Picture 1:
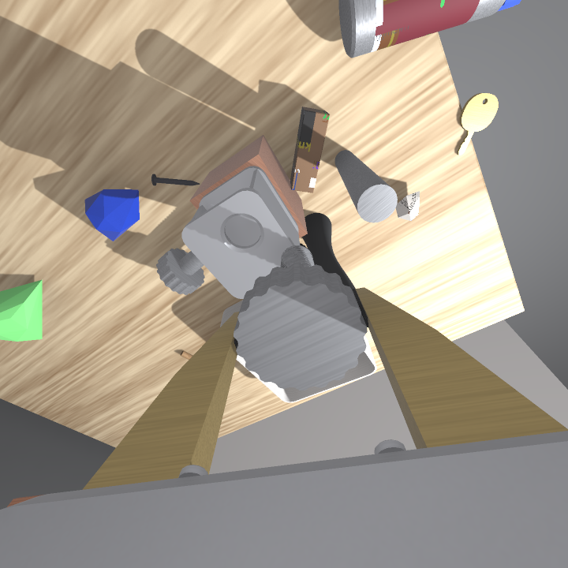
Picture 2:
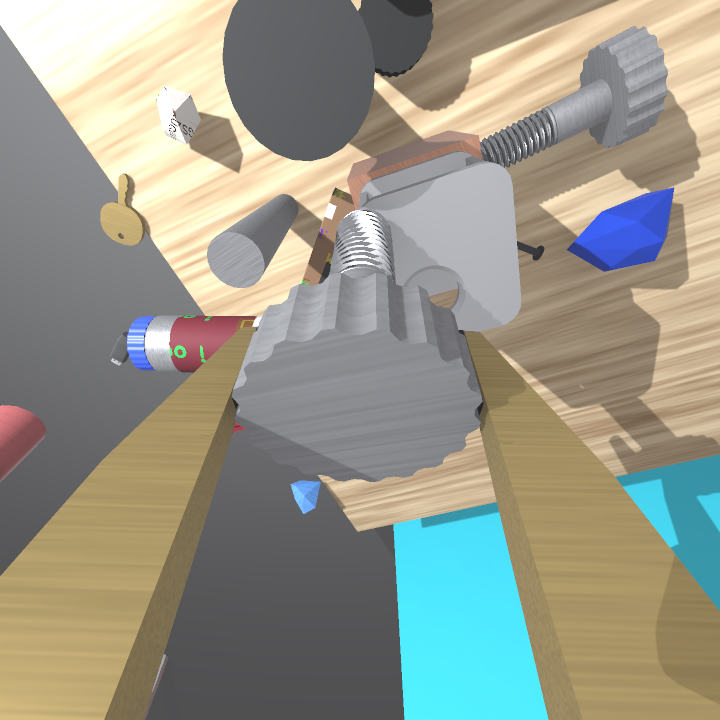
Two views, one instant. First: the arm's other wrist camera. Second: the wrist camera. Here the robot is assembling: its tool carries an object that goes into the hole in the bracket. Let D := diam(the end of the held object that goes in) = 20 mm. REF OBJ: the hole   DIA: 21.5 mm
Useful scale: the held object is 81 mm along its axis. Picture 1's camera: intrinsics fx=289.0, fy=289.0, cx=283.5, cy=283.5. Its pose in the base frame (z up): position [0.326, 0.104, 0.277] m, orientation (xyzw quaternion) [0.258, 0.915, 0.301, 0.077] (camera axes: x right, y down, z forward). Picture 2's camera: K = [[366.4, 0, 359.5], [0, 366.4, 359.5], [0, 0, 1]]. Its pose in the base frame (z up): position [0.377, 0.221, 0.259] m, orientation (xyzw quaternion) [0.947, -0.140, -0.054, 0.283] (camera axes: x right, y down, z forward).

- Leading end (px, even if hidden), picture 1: (297, 259)
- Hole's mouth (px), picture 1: (242, 233)
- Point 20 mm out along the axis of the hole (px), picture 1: (238, 251)
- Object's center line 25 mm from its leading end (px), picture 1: (297, 276)
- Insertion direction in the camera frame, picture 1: [-0.01, -0.59, 0.81]
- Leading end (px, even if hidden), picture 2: (363, 235)
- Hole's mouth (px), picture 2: (432, 296)
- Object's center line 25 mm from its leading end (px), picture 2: (362, 272)
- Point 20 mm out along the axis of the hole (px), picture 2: (440, 320)
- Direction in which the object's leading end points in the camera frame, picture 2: [0.03, -0.70, 0.72]
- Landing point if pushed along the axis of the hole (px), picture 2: (363, 233)
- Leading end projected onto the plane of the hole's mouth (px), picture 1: (296, 258)
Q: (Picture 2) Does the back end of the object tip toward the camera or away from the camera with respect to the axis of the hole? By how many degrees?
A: 10° away
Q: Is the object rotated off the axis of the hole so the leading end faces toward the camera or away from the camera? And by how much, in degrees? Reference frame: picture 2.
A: 10° toward
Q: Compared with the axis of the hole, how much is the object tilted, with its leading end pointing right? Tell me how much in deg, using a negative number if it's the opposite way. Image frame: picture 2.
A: +3
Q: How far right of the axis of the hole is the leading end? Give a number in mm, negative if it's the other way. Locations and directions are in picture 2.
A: -20.5
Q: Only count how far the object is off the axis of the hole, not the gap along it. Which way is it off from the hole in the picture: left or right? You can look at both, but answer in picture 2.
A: Left
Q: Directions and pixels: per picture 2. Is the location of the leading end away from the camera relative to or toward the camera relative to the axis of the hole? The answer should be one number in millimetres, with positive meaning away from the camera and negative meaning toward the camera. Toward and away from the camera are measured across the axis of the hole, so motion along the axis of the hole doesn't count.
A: -30.1
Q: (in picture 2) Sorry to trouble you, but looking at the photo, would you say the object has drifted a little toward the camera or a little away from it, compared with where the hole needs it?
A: toward
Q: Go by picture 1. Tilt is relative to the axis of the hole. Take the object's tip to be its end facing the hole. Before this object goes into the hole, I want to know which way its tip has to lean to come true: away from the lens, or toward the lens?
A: Toward the lens
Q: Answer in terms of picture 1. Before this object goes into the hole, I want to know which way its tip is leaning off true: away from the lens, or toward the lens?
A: Away from the lens
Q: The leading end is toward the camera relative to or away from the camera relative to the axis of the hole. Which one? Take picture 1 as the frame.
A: Away
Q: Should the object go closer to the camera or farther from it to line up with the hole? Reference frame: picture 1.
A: Closer
